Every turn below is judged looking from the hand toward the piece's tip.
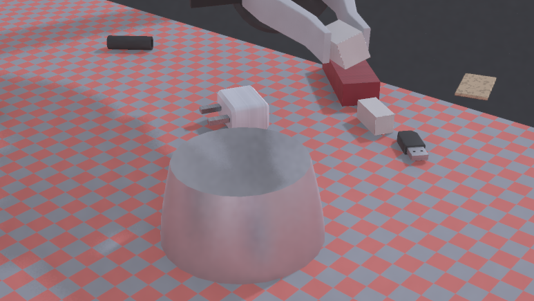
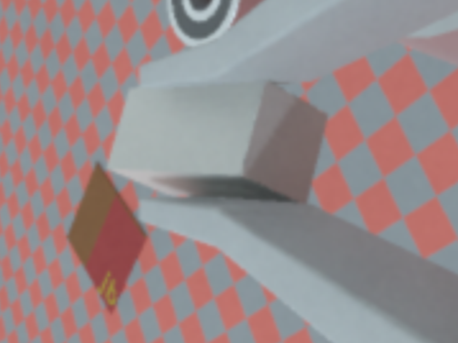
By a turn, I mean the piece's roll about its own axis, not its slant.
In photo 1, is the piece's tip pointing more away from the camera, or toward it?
toward
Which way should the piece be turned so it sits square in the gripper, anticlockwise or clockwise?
anticlockwise
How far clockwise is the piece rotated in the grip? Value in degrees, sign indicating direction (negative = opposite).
20
